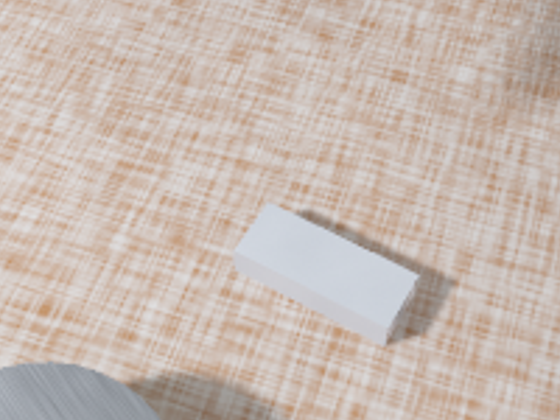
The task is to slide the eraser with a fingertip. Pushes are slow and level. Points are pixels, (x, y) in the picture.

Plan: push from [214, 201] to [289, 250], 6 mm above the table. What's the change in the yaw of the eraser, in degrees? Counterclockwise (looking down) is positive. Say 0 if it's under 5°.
0
